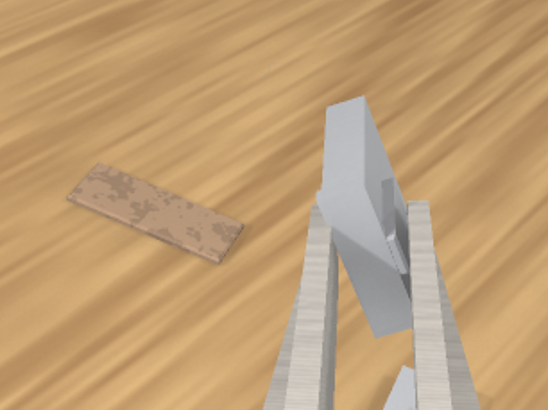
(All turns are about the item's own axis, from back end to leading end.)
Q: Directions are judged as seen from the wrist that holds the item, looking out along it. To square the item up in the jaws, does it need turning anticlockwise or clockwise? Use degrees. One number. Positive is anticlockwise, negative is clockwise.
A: -16.7

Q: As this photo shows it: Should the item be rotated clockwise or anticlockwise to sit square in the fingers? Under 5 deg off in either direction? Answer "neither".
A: Clockwise
